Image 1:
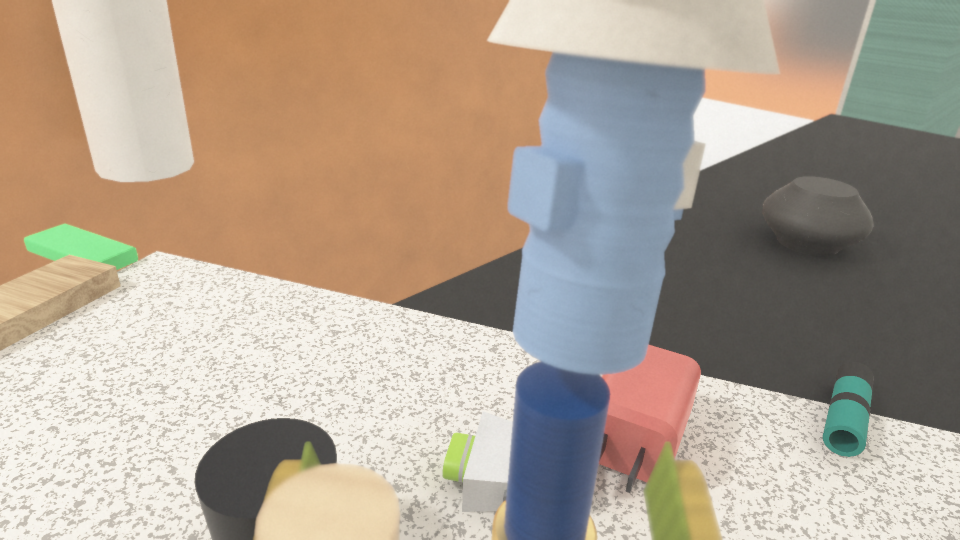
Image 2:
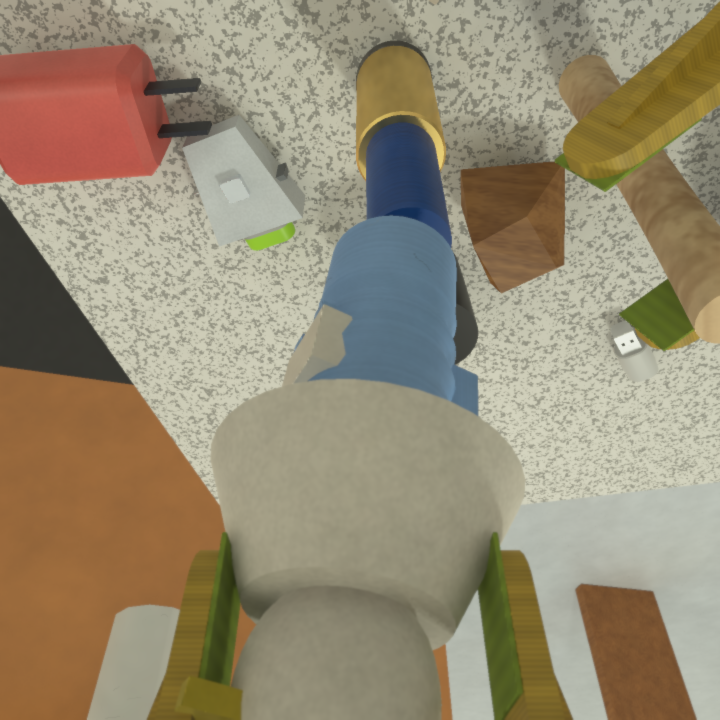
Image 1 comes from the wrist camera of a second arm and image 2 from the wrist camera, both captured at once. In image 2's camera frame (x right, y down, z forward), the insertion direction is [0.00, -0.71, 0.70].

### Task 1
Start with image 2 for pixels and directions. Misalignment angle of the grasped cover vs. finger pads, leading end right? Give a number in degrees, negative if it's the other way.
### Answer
7
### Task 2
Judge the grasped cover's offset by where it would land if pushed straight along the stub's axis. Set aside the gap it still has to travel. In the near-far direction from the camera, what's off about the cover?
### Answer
It's too near the camera.
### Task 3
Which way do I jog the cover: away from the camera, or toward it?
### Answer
away
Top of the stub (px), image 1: [562, 387]
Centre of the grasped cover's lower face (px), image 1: [578, 340]
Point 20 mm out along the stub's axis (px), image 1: [574, 295]
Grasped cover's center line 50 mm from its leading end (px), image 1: [628, 56]
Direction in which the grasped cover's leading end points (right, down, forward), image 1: [-0.10, 0.92, 0.37]
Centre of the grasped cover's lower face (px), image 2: [393, 268]
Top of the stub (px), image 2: [409, 244]
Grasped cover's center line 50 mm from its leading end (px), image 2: [364, 484]
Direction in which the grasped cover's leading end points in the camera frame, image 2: [0.12, -0.71, 0.69]
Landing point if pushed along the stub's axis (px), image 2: [391, 242]
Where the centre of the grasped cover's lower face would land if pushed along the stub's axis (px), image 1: [573, 378]
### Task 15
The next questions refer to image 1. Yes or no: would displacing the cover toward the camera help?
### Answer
Yes
